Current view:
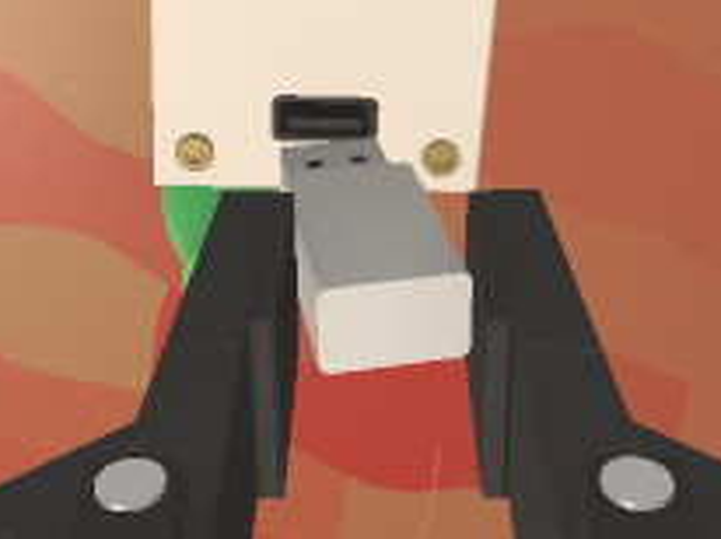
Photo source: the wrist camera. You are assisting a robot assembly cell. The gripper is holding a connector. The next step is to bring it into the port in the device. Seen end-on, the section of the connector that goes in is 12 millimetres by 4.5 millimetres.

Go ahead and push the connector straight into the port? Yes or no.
No. Swing the connector's tail end 7.7° to the left, pivoting on its leading end. Roll it 4.0° clockwise, as seen from its tail end. Then slide it straight in.
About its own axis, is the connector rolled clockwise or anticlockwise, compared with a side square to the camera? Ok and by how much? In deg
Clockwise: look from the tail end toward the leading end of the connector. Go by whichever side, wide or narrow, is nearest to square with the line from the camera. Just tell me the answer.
Clockwise, 18.4°
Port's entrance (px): (324, 119)
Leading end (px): (328, 158)
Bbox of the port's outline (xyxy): [277, 101, 372, 137]
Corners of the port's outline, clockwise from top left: (278, 101), (372, 103), (370, 137), (277, 135)
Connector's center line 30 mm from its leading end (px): (380, 285)
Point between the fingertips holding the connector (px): (380, 269)
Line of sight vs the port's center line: 23.4°
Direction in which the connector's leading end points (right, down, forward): [-0.19, -0.41, 0.89]
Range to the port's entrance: 16.0 cm
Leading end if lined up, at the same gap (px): (328, 158)
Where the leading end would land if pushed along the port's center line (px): (325, 119)
